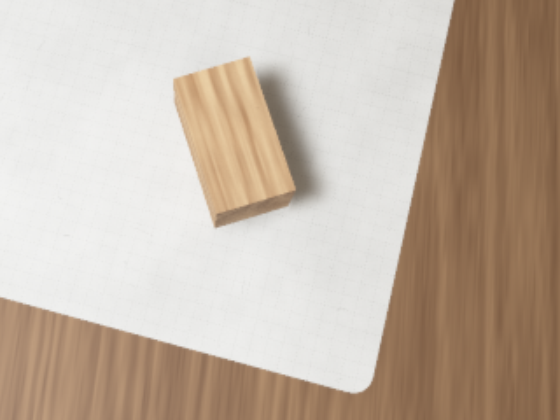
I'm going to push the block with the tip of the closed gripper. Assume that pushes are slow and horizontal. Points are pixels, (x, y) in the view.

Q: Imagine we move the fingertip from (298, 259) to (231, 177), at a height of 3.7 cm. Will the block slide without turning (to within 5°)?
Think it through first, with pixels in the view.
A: In the view, it goes mostly up.
The center of mass is at (231, 144). Projected to the push's height, it's at (233, 136).
The push's line passes left of the center of mass.
Pushing up, left of the center of mass, turns it clockwise.
Answer: No
